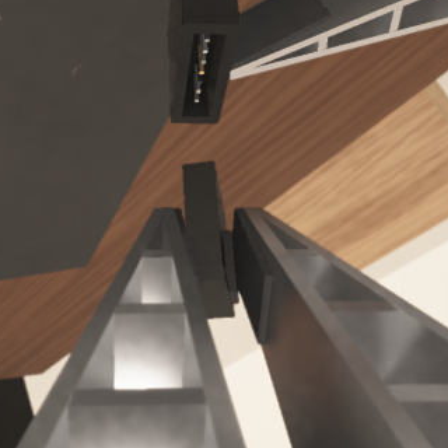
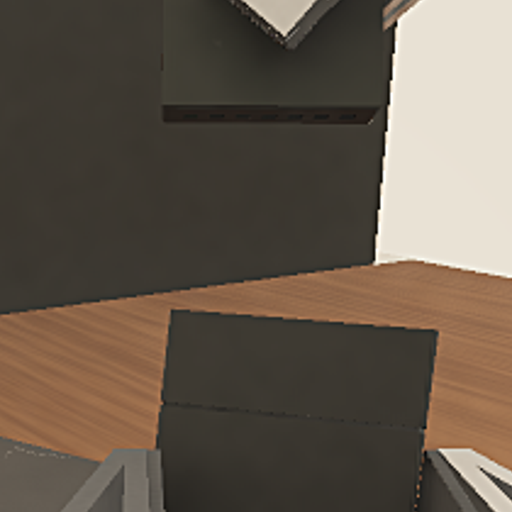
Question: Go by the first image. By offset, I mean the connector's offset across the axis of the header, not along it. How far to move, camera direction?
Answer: 6 mm toward the camera.

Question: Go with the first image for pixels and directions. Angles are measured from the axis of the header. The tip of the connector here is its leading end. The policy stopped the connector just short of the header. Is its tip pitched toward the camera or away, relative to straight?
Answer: Its tip is pitched toward the camera.

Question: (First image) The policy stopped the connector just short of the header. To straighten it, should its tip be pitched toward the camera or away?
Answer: Its tip should be pitched away from the camera.

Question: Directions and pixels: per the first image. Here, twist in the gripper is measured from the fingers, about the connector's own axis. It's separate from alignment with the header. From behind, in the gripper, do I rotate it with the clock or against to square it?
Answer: with

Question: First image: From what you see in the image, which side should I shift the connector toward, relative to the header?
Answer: The right

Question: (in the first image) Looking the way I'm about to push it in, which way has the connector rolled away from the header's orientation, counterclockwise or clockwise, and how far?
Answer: Counterclockwise, 14°.
